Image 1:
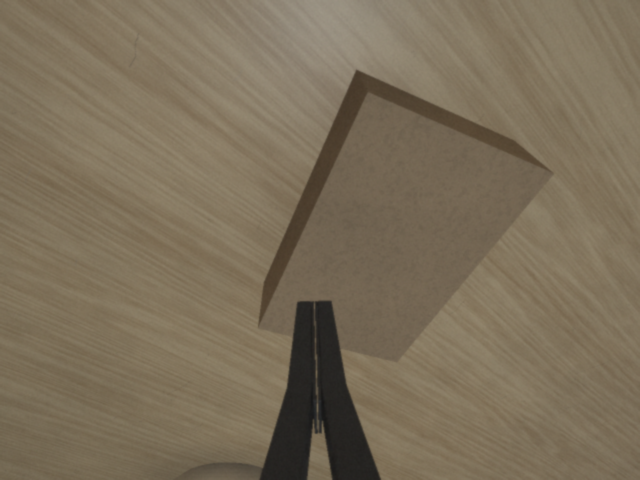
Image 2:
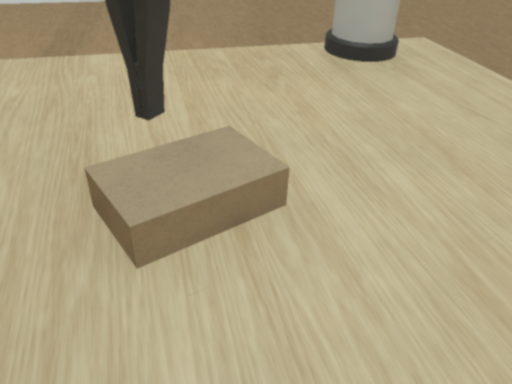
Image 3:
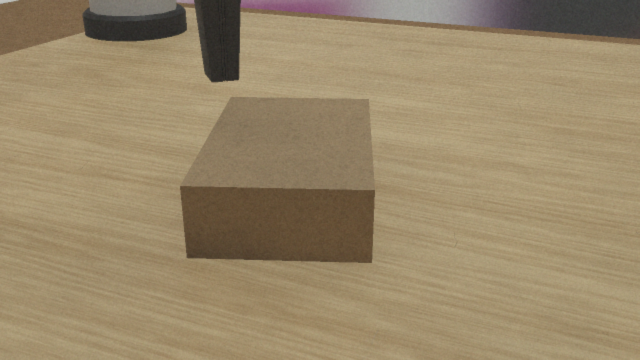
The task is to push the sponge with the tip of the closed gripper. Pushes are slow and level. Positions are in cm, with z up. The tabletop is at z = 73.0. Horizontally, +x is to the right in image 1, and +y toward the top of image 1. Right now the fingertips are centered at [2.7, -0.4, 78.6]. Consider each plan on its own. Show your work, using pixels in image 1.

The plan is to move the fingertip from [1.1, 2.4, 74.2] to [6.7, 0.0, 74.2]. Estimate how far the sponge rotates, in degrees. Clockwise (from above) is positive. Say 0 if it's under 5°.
Center of mass: [379, 238]
Path: [267, 174] to [412, 226]
Looking along the push, its line passes 0.9 cm left of the center of mass.
Pushing on the left turns it clockwise.
Answer: 18

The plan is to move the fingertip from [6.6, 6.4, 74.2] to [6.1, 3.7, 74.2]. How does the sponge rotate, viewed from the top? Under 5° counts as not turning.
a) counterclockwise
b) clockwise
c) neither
Center of mass: [379, 238]
Path: [440, 48] to [410, 138]
The line of the push goes through the center of mass.
That leaves almost no lever to turn it.
Answer: c

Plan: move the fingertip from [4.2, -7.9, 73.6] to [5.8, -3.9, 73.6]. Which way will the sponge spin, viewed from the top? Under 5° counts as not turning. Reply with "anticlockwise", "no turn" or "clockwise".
Center of mass: [379, 238]
Path: [342, 344] to [380, 288]
Looking along the push, its line passes 1.8 cm right of the center of mass.
Pushing on the right turns it counterclockwise.
Answer: anticlockwise
